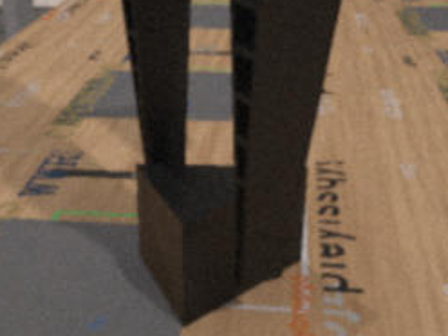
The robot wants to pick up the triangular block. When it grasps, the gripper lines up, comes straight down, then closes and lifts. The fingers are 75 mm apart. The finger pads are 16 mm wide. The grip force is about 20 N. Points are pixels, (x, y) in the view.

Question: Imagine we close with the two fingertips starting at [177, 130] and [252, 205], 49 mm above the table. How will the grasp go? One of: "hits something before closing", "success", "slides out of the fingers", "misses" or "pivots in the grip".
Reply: misses
